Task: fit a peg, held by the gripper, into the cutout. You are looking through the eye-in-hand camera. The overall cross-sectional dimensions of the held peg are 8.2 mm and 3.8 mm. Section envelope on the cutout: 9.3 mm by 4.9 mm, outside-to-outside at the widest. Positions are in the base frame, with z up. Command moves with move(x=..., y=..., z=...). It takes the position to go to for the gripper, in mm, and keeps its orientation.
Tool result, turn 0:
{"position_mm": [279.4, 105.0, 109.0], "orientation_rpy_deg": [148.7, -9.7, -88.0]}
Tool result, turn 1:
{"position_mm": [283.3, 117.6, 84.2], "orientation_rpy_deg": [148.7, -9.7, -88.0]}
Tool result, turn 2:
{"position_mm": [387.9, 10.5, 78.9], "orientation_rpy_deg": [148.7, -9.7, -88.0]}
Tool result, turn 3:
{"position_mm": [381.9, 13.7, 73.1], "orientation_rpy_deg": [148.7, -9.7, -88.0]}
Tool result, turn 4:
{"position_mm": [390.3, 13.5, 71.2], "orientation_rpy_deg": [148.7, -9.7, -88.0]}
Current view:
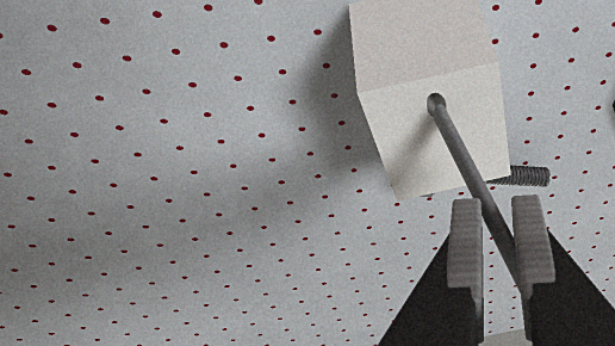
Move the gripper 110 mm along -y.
move(x=390.3, y=-96.5, z=71.2)
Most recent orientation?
[148.7, -9.7, -88.0]
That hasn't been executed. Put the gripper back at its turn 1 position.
move(x=283.3, y=117.6, z=84.2)
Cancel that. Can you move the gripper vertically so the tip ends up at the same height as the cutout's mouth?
move(x=390.3, y=13.5, z=69.3)
